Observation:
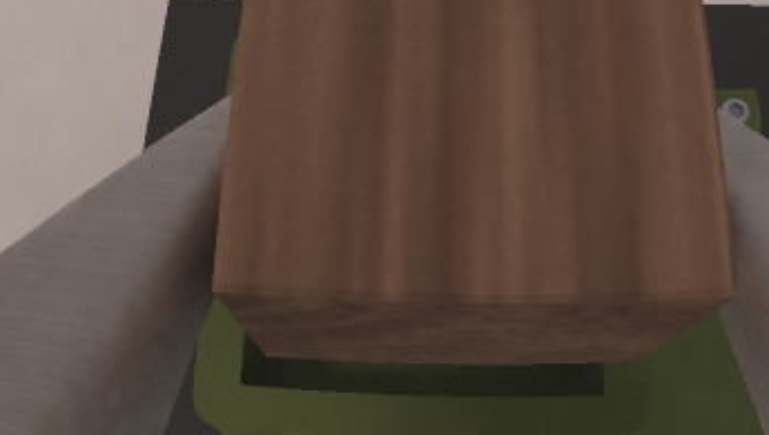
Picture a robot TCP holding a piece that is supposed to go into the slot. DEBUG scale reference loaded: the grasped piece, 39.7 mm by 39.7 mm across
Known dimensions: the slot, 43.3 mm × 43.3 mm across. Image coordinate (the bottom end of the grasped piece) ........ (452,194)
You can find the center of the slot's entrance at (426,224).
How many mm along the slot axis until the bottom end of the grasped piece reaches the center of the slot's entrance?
11.2 mm
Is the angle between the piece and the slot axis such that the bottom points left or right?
Left
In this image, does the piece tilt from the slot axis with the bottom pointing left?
Yes
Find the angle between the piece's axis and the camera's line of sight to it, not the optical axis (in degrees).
17.8 degrees
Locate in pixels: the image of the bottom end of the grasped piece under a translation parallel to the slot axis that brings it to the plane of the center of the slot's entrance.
(450,220)
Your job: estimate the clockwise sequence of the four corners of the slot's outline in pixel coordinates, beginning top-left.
(271,63), (591,72), (604,395), (240,384)
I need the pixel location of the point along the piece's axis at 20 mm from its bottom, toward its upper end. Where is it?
(465,131)
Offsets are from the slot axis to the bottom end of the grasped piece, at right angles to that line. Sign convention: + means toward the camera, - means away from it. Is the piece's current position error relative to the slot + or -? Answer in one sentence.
The error is -.
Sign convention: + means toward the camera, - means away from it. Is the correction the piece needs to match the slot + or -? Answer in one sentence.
The correction is +.
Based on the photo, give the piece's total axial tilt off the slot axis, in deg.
2.3 degrees
